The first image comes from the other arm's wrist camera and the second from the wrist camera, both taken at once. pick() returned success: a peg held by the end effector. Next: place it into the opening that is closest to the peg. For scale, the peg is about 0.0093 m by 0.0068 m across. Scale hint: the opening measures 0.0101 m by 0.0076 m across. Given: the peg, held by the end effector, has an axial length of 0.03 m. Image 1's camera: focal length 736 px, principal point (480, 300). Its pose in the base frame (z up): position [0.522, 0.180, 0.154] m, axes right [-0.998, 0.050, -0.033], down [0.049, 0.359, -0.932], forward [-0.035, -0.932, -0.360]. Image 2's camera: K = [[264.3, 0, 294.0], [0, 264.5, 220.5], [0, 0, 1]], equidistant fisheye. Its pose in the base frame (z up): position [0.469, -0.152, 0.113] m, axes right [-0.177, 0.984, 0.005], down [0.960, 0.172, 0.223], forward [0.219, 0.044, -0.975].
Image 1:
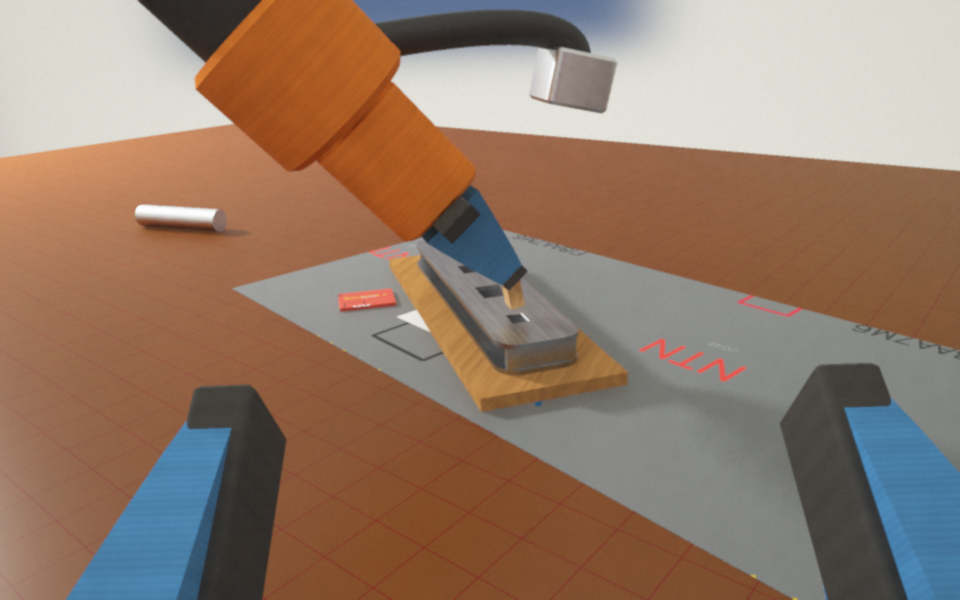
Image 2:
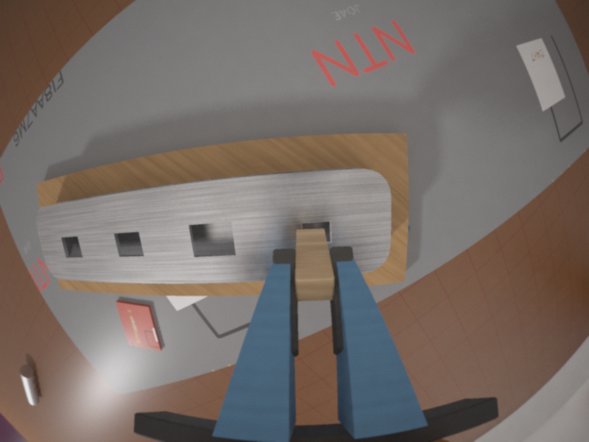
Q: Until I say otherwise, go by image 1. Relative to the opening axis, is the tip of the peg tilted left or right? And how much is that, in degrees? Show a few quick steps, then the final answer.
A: Tip at (515, 305)
10 mm back along its center line: (511, 285)
If it were straight, that would be at (514, 285)
The difference has a component of 3.5 px left
At about 2.15 px/mm, that's 3.5 / 2.15 = 1.6 mm
Its rear end leans asin(1.6 / 10) = 9° that way, so its tip points right
Answer: right, 9°
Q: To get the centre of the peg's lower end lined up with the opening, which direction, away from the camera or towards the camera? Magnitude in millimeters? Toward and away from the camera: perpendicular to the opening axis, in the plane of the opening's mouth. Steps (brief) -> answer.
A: Image 1: tip at (515, 305), opening at (517, 318)
Image 2: tip at (310, 237), opening at (316, 232)
Let g be the gap along the axis, d the offset away from image 1's camera, and s the offset to the right in image 1
s ≈ -0.8 mm
In image 1 it looks 6.2 mm out along the axis: 0.92 g + 0.38 d = 6.2
In image 2 it looks -2.5 mm across the axis (right is positive): -0.83 d + 0.56 s = -2.5
Solving: g = 5.7 mm, d = 2.5 mm
Answer: towards, 2.5 mm
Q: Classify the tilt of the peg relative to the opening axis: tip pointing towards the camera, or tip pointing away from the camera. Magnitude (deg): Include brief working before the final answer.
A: If it were straight, the peg would be seen about 68° from end-on
It's seen about 67° from end-on
Its rear end leans 68 - 67 = 1° towards the camera, so its tip points away from the camera
Answer: away, 1°
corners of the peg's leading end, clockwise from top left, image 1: (506, 304), (518, 300), (524, 306), (512, 309)
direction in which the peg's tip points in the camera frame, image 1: [0.20, 0.91, 0.37]
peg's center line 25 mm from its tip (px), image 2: (314, 280)
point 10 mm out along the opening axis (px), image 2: (319, 241)
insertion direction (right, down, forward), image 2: [0.00, -0.22, 0.97]
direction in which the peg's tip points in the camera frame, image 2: [0.02, -0.38, 0.92]
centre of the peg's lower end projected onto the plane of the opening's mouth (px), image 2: (309, 233)
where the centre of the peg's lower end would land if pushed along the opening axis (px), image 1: (515, 316)
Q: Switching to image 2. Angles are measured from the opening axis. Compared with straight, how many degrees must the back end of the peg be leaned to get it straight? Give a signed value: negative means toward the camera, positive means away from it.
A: -9°
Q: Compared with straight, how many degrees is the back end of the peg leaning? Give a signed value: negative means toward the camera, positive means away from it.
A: +9°
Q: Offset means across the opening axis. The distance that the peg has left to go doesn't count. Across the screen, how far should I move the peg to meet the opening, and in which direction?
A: 2.5 mm to the right
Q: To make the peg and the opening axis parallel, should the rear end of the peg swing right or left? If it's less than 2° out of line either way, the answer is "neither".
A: right
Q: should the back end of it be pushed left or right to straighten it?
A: right
